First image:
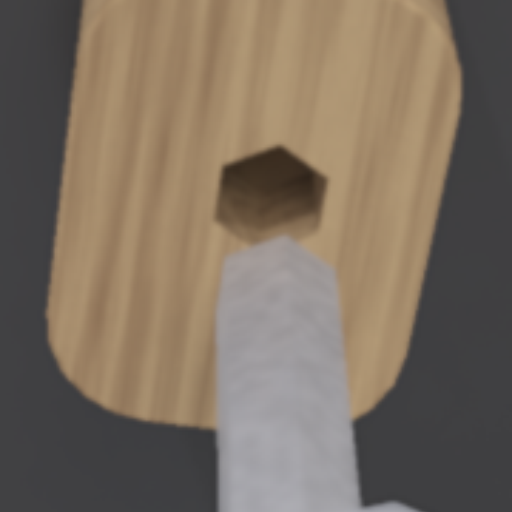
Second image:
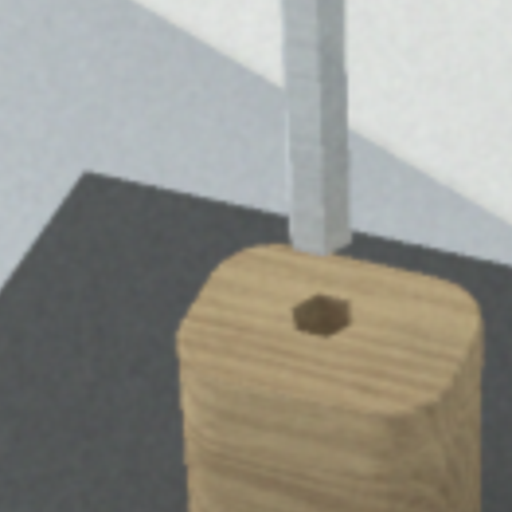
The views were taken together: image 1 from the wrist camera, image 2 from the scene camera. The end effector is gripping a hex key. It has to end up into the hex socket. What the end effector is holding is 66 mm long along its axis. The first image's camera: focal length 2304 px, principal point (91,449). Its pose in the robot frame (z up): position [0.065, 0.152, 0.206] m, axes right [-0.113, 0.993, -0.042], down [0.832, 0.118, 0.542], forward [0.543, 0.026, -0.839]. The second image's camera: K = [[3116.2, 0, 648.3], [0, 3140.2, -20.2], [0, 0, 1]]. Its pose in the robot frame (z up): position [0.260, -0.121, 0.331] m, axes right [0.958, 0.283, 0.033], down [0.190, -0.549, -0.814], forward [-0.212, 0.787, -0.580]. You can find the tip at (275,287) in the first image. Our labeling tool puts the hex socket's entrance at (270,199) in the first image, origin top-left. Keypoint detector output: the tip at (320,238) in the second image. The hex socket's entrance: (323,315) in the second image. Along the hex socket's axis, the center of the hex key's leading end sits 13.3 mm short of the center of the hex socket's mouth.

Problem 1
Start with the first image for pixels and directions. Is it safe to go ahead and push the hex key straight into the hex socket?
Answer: Yes. It's lined up and straight, so push it straight in.
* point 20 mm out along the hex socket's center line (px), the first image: (277,337)
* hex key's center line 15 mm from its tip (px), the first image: (281,402)
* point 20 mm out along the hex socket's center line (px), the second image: (318,197)
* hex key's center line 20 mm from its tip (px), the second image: (316,115)
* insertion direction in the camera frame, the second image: [-0.03, 0.81, 0.58]
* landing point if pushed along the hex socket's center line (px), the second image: (322,315)
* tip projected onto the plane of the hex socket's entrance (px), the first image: (270,199)
